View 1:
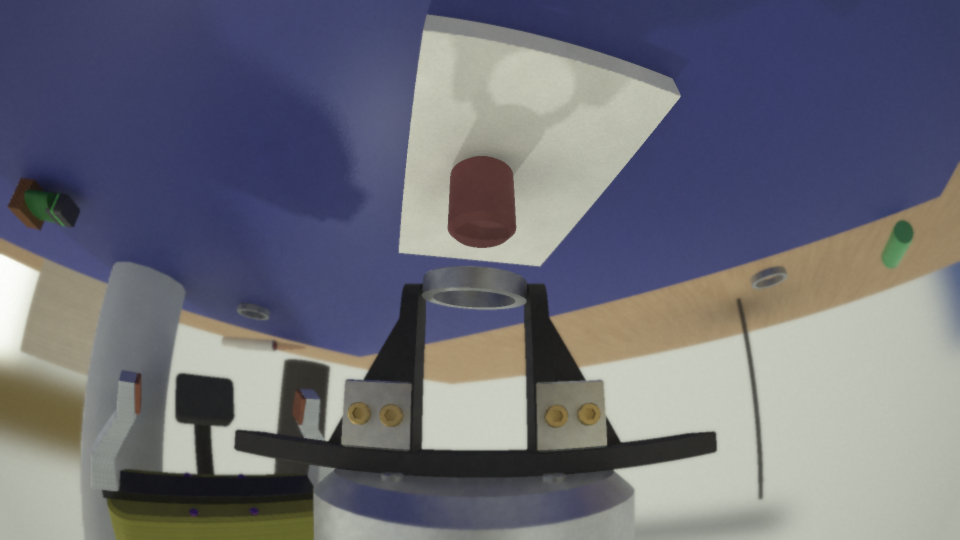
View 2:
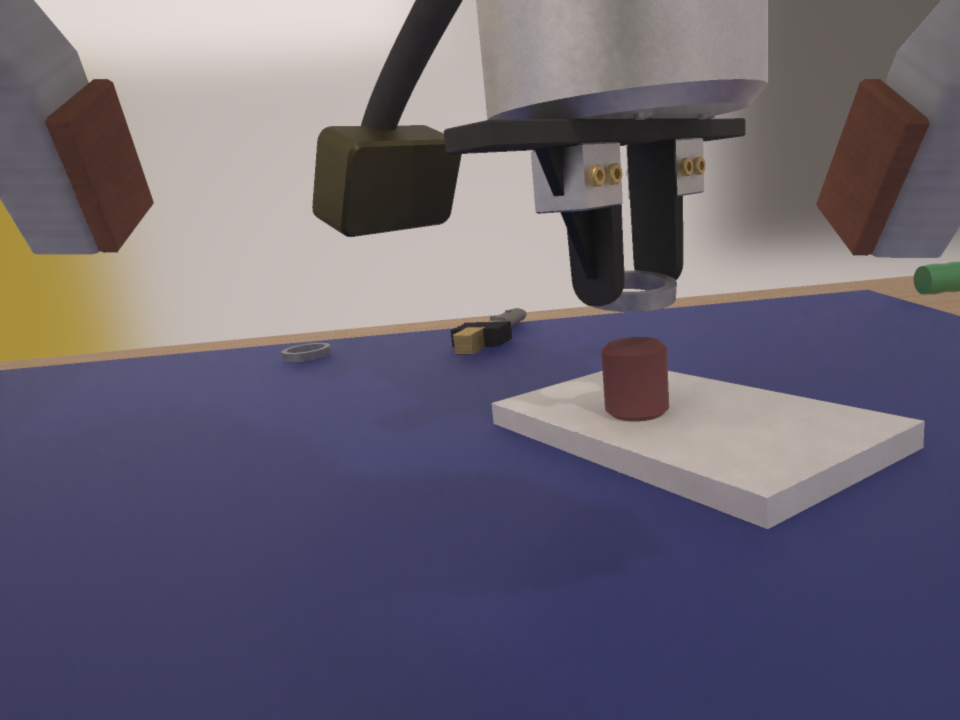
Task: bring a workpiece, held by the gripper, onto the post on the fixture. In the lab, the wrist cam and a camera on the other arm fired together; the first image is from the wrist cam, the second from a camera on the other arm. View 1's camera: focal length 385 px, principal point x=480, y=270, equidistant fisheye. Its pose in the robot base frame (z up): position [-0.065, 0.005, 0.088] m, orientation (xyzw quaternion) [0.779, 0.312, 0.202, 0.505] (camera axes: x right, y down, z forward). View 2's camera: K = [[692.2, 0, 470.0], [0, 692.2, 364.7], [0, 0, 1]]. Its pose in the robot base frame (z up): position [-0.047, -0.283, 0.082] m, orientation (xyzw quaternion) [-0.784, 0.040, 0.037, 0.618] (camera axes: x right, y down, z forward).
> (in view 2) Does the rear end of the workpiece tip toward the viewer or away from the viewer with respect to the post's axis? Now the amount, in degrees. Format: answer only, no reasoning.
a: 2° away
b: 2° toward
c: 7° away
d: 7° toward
d

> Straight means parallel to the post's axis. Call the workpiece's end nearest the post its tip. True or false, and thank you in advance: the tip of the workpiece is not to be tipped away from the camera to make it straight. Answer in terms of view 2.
True

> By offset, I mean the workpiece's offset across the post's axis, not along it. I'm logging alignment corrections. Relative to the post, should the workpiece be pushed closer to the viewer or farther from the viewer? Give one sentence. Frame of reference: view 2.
It should be pushed farther from the viewer.

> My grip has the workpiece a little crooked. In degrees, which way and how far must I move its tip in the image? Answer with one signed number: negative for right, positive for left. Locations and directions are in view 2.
-5°

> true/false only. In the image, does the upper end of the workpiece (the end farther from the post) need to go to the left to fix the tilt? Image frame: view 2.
true

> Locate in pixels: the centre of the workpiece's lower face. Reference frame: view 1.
x=475, y=280

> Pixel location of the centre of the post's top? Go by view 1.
x=481, y=235

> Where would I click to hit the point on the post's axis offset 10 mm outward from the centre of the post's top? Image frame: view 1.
x=482, y=265

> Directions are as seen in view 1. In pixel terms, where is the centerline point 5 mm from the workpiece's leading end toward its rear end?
x=474, y=298

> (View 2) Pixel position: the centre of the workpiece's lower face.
x=627, y=298

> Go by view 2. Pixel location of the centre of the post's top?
x=633, y=342

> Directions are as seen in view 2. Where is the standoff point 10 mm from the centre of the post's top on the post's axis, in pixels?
x=631, y=311

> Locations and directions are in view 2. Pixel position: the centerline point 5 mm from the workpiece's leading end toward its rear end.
x=628, y=283

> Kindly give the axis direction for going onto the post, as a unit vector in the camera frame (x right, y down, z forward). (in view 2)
[0.11, 0.97, 0.23]

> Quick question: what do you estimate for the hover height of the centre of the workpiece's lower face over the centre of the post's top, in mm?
14.5 mm

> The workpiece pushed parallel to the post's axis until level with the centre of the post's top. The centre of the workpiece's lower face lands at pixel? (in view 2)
x=630, y=343

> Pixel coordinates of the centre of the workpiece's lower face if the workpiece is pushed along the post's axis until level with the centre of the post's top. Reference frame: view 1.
x=475, y=235

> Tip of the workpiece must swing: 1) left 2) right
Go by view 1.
1
